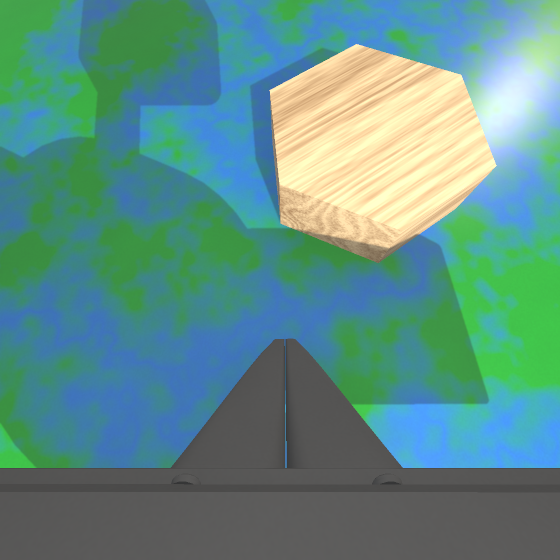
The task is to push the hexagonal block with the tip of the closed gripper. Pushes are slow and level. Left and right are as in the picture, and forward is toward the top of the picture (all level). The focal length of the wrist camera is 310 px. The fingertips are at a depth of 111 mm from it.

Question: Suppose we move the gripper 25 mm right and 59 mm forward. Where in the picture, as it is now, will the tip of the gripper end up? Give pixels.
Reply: (345, 201)

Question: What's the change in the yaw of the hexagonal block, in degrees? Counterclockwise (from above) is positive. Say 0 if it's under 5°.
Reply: 0

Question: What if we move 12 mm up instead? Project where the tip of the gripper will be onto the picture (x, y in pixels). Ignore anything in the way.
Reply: (284, 338)

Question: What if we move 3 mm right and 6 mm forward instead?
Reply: (293, 328)
